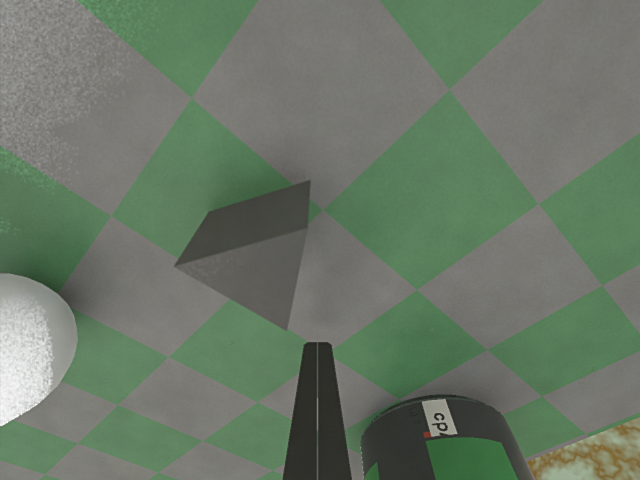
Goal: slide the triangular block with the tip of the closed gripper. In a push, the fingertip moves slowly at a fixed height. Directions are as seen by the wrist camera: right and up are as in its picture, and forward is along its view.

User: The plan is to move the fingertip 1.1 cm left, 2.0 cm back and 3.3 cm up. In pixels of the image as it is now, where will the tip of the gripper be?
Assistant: (281, 265)

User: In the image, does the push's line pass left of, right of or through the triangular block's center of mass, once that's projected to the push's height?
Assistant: Through it

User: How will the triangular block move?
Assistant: It slides along with almost no turn.

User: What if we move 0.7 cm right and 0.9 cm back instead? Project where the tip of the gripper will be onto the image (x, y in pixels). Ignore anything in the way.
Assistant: (338, 355)

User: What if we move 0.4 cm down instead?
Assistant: (317, 356)

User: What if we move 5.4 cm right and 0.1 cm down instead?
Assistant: (461, 351)

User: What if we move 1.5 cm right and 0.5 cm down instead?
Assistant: (358, 360)
